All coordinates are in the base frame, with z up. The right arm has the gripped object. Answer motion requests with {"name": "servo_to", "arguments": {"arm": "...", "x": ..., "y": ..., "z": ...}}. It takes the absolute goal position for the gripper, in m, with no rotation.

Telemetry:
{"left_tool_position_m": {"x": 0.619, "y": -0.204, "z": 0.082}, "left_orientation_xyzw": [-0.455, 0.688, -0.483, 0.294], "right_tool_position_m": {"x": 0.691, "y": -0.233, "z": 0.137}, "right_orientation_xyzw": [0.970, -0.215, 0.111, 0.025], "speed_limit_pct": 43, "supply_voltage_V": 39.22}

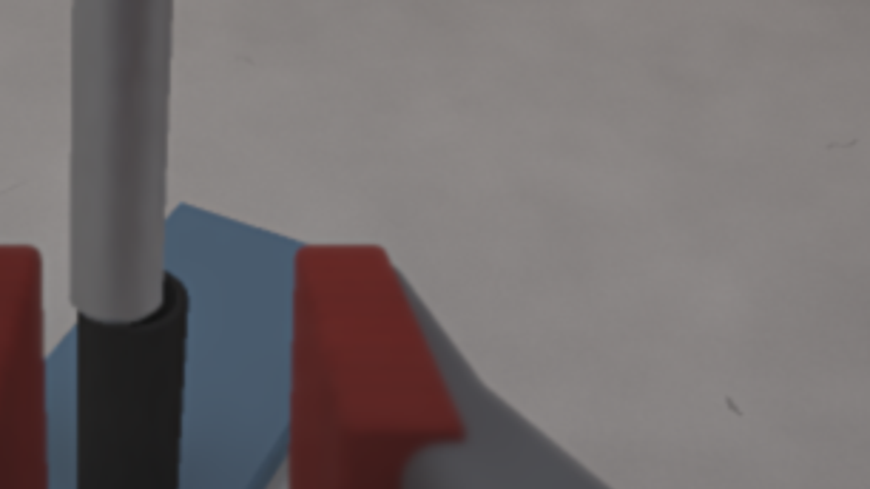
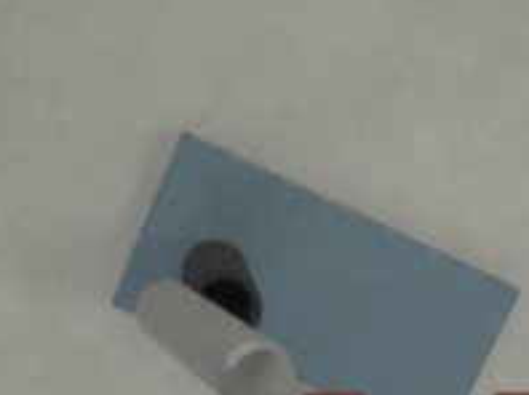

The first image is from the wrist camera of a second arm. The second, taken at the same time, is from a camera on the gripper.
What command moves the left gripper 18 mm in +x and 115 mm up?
{"name": "servo_to", "arguments": {"arm": "left", "x": 0.637, "y": -0.204, "z": 0.197}}
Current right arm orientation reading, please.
[0.970, -0.215, 0.111, 0.025]
